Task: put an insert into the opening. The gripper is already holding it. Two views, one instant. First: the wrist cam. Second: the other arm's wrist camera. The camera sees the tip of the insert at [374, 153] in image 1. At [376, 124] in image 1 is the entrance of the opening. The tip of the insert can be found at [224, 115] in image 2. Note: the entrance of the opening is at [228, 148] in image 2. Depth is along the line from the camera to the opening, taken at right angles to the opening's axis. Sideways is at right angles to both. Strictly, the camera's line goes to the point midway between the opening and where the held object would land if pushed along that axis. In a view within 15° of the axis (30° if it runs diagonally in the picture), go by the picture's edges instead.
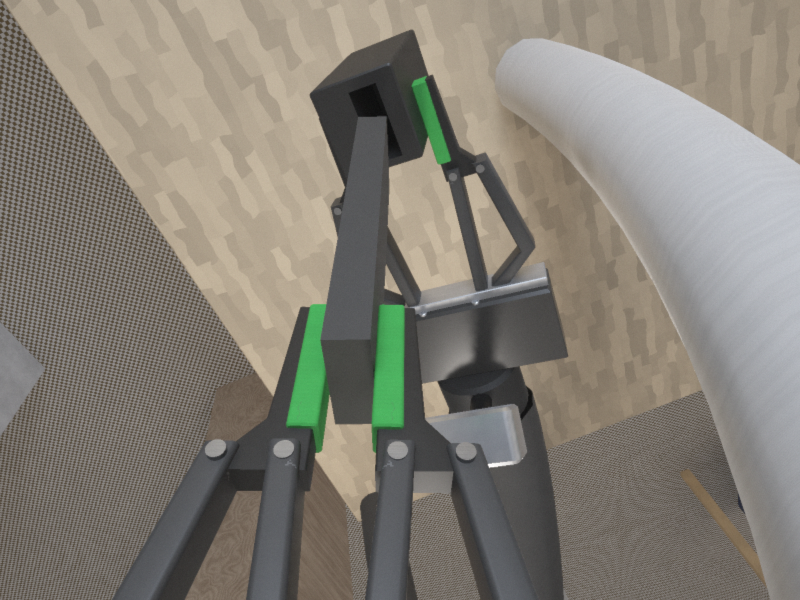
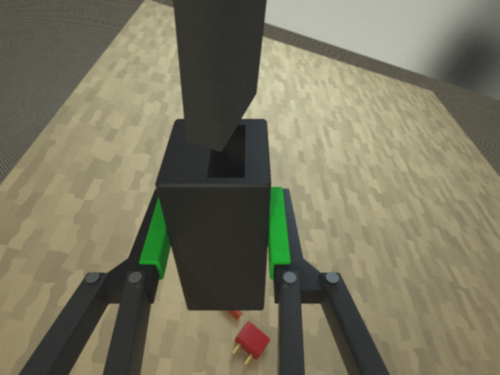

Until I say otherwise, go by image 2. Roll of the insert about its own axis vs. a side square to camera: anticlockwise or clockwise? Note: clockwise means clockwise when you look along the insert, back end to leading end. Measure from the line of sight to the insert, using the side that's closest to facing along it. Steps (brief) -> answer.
Across its leading end, its midline runs from [208, 110] to [240, 120]
Square to the camera, that would run from [206, 114] to [241, 116]
So it's rolled about 22° clockwise
So: clockwise
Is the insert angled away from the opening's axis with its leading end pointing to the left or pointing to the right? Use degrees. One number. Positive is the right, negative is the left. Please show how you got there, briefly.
Leading end at [224, 115]
30 mm back along its center line: [226, 29]
If it were straight, that would be at [218, 23]
The difference has a component of 7.0 px to the right
At about 3.55 px/mm, that's 7.0 / 3.55 = 2.0 mm
Its back end leans asin(2.0 / 30) = 4° that way, so its leading end points to the left
So: -4
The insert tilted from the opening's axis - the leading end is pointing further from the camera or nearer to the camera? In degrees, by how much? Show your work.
If it were straight, the insert would be seen about 59° from end-on
It's seen about 51° from end-on
Its back end leans 59 - 51 = 8° nearer to the camera, so its leading end points further from the camera
So: 8° further
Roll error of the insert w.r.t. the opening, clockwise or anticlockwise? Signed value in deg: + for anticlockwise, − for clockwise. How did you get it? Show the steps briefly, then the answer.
Across its leading end, its midline runs from [208, 110] to [240, 120]
Matched to the opening, that would run from [206, 114] to [241, 116]
So it's rolled about 19° clockwise
So: -19
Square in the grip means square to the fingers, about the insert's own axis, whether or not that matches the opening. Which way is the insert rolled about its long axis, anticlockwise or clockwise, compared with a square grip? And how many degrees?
2° anticlockwise
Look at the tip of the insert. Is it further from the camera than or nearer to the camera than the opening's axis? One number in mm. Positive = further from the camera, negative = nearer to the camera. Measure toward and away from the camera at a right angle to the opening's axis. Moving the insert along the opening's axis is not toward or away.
-7.2
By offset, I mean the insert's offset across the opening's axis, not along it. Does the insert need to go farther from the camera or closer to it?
Farther from the camera, by 7.2 mm.
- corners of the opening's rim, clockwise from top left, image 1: [348, 92], [375, 82], [402, 155], [376, 163]
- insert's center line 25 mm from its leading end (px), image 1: [371, 180]
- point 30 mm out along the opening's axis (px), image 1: [364, 146]
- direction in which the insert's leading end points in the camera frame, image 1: [0.01, -0.66, 0.75]
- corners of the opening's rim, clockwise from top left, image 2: [214, 124], [245, 124], [244, 177], [206, 177]
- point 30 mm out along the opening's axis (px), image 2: [224, 77]
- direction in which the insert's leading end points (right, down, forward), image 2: [-0.08, 0.63, 0.77]
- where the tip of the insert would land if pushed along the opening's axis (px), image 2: [226, 159]
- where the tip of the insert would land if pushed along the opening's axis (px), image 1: [381, 139]
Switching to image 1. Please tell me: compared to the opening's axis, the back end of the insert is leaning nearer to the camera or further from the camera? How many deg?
2° further
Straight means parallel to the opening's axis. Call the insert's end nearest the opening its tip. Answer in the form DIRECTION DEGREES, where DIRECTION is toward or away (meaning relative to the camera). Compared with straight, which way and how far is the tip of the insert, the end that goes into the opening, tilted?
toward 2
